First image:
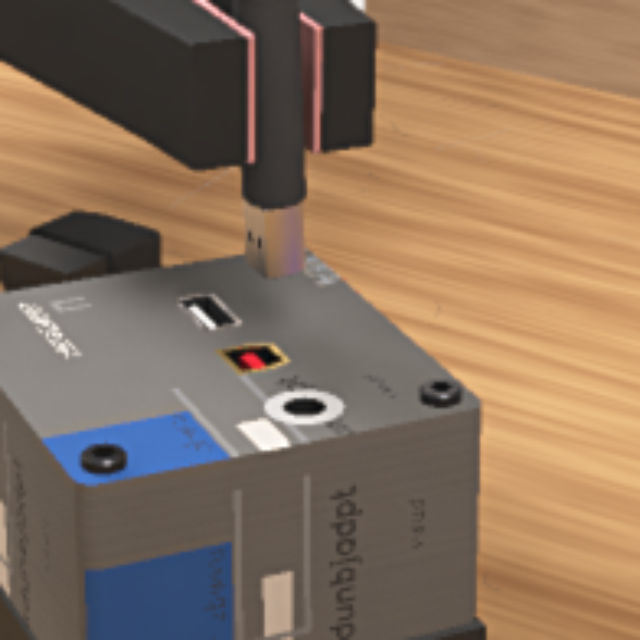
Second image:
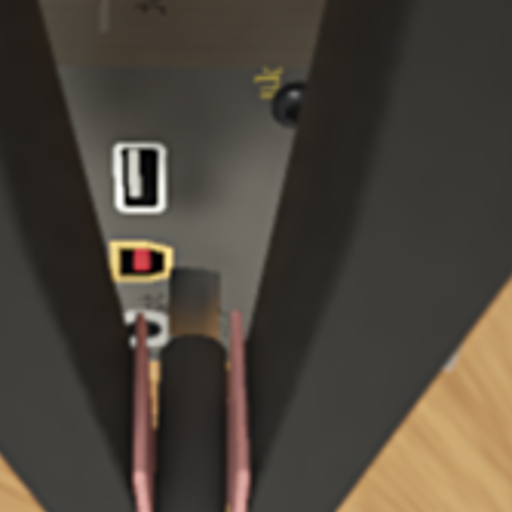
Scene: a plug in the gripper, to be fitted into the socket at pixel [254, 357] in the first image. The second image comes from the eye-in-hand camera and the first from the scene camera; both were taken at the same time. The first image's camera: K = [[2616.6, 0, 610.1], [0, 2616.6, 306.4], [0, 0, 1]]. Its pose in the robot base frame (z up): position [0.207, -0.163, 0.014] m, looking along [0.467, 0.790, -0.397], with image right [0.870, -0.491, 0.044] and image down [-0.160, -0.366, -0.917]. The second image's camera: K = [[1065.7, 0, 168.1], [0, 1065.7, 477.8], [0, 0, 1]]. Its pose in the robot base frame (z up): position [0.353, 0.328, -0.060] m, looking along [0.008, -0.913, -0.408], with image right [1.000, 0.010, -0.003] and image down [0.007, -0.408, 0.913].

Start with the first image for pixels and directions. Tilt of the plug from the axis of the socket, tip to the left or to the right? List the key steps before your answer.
Tip at x=277, y=268
30 mm back along its center line: x=270, y=90
If it were straight, that would be at x=276, y=91
The difference has a component of 6.2 px to the left
At about 6.46 px/mm, that's 6.2 / 6.46 = 1.0 mm
Its tail end leans asin(1.0 / 30) = 2° that way, so its tip points to the right
Answer: right
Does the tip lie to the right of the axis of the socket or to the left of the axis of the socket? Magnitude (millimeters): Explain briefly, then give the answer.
Tip at x=277, y=268, socket at x=254, y=357
Gap along the axis ≈ 10.3 mm
Pushed straight in, it lands at x=277, y=327
Its miss has a component of 23.7 px to the right
Scale that way ≈ 6.3 px/mm
Offset = 23.7 / 6.3 = 3.8 mm
Answer: 3.8 mm right
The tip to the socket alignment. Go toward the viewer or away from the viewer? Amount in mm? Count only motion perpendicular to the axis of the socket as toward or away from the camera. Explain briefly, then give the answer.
The first image: tip at x=277, y=268, socket at x=254, y=357
The second image: tip at x=194, y=283, socket at x=142, y=262
Let g be the gap along the axis, d the offset away from the first image's camera, and s the offset to the right in the first image
s ≈ 3.8 mm
In the first image it looks 14.2 mm out along the axis: 0.91 g + 0.42 d = 14.2
In the second image it looks 2.9 mm out along the axis: 0.81 g - 0.54 d + 0.21 s = 2.9
Solving: g = 10.3 mm, d = 11.5 mm
Answer: 11.5 mm toward
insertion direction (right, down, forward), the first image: [-0.04, 0.92, 0.40]
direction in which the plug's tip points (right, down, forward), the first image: [-0.01, 0.92, 0.38]
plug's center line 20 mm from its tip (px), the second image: x=192, y=402
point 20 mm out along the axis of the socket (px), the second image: x=140, y=372
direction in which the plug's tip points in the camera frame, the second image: [0.02, -0.90, 0.44]
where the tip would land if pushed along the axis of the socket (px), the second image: x=194, y=225
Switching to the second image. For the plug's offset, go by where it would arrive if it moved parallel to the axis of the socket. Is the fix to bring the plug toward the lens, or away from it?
Away from the lens, 9.3 mm.
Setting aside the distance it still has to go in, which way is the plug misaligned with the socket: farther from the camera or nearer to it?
Nearer
